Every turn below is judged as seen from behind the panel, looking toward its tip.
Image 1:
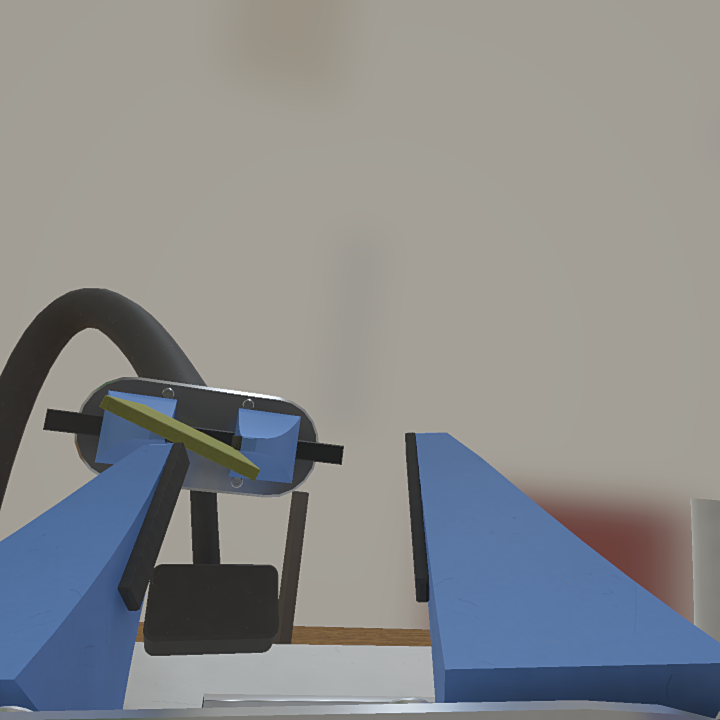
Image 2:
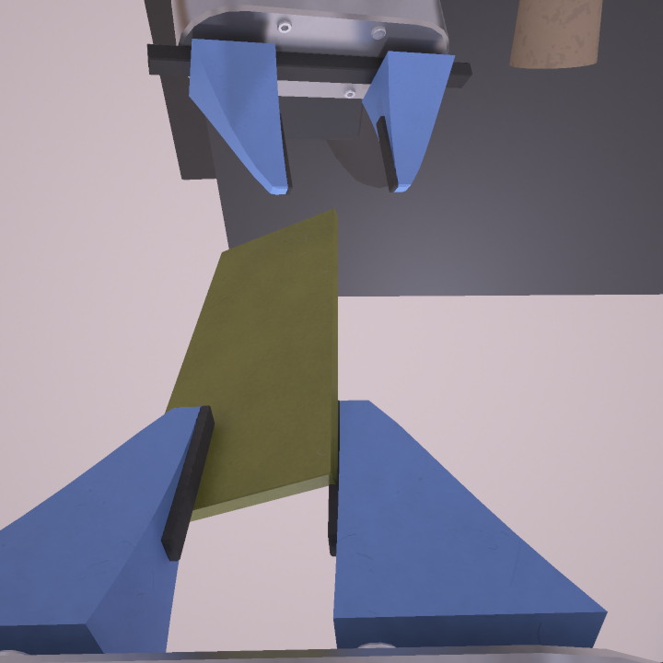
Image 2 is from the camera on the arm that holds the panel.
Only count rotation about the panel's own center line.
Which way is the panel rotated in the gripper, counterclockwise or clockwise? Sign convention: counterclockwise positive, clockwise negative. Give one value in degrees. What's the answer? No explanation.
19
